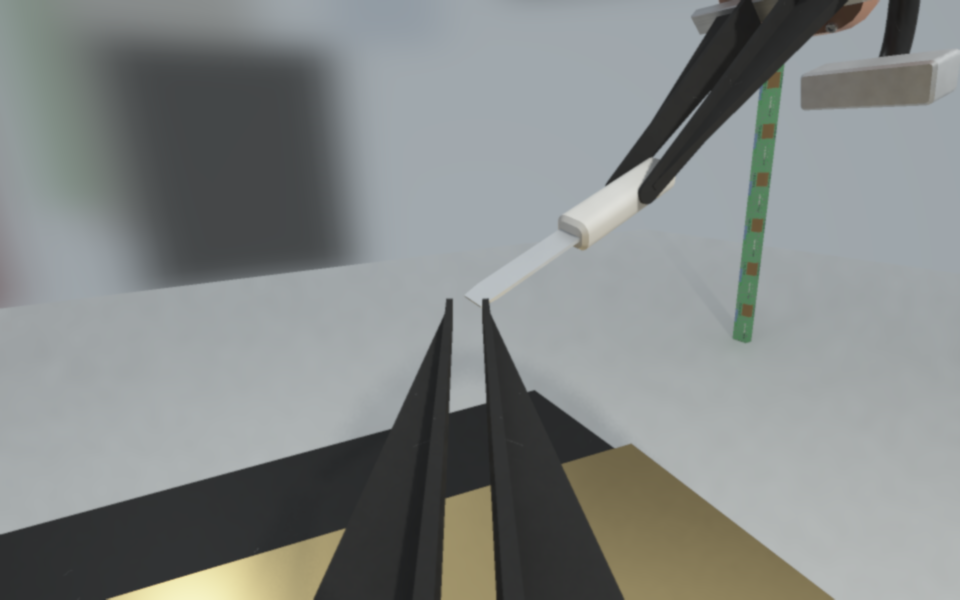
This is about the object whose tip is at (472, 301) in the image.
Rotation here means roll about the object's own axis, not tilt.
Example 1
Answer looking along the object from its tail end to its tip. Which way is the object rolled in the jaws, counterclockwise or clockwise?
counterclockwise
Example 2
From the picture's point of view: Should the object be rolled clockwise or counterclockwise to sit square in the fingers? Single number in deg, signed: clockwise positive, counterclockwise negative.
-17
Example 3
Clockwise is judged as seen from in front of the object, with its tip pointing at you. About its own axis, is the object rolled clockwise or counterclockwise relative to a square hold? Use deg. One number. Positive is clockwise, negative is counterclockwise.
+17
